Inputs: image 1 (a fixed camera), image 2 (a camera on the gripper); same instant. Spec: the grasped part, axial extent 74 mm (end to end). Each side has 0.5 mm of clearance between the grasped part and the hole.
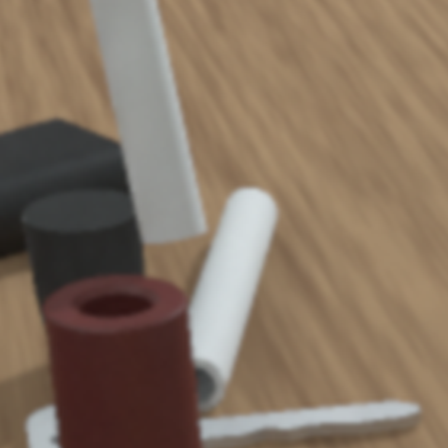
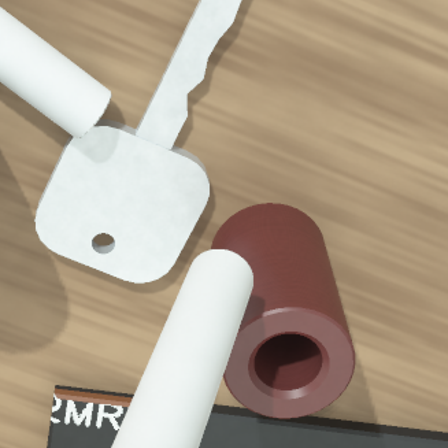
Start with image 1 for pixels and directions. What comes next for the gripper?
Tilt the grasped part's back end 7 degrees right and 12 degrees towards the camera, pivoting on its tip. Shift the grasped part 0.91 cm left and 1.70 cm towards the camera. Then push it straight in.
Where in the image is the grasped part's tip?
(174, 235)
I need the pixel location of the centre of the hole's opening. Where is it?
(115, 300)
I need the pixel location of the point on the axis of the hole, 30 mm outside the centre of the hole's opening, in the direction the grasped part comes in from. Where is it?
(92, 88)
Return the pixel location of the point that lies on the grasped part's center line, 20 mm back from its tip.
(143, 96)
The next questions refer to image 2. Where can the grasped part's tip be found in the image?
(221, 278)
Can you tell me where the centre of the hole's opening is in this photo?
(288, 365)
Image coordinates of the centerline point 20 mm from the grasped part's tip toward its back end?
(191, 354)
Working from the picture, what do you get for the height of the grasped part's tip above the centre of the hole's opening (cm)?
0.22
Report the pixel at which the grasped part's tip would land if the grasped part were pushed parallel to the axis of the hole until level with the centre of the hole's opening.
(220, 270)
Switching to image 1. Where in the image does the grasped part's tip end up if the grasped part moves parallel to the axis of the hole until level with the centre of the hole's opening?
(176, 250)
